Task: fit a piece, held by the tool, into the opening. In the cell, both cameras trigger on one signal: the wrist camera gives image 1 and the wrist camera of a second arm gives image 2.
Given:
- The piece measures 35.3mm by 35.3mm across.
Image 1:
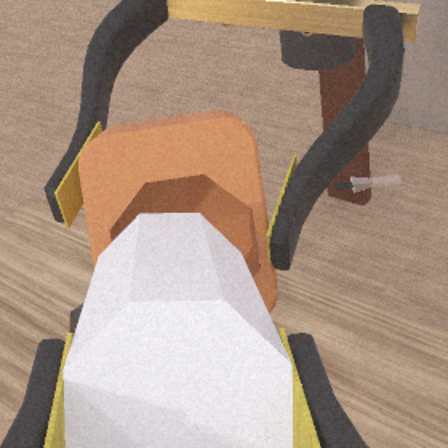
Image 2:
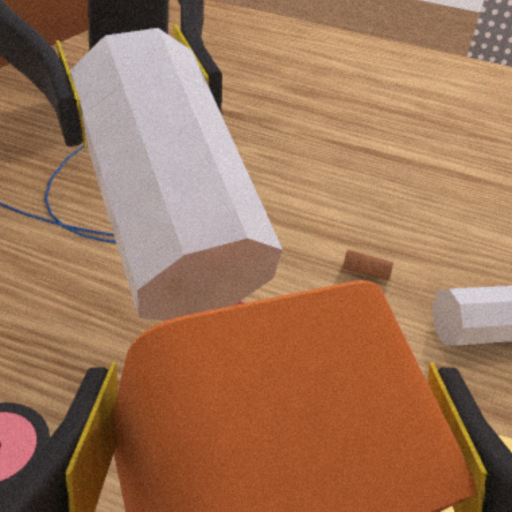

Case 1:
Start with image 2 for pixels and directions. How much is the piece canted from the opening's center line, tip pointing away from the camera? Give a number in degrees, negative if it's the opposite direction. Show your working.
Tip at [210, 283]
50 mm back along its center line: [152, 129]
If it were straight, that would be at [159, 129]
The difference has a component of 1.4 px towards the camera
At about 2.3 px/mm, that's 1.4 / 2.3 = 0.6 mm
Its back end leans asin(0.6 / 50) = 1° that way, so its tip points away from the camera
So: 1
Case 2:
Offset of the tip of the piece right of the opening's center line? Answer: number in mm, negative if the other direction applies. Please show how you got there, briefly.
Tip at [210, 283], opening at [225, 372]
Gap along the axis ≈ 22.6 mm
Pushed straight in, it lands at [240, 372]
Its miss has a component of 14.1 px right
Scale that way ≈ 4.64 px/mm
Offset = 14.1 / 4.64 = 3.0 mm
So: 3.0
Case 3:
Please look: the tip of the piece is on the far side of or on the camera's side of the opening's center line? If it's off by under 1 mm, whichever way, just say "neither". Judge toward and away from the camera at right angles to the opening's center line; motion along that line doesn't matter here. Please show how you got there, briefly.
Image 2: tip at [210, 283], opening at [225, 372]
Image 1: tip at [170, 283], opening at [185, 249]
Let g be the gap along the axis, d the offset away from image 2's camera, and s the offset to the right in image 2
s ≈ 3.0 mm
In image 2 it looks 20.6 mm out along the axis: 0.96 g - 0.3 d = 20.6
In image 1 it looks 8.3 mm out along the axis: 0.24 g + 0.95 d - 0.18 s = 8.3
Solving: g = 22.6 mm, d = 3.6 mm
So: far side
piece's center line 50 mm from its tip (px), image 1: [175, 361]
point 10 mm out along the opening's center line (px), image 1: [185, 258]
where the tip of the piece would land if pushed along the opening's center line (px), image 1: [172, 259]
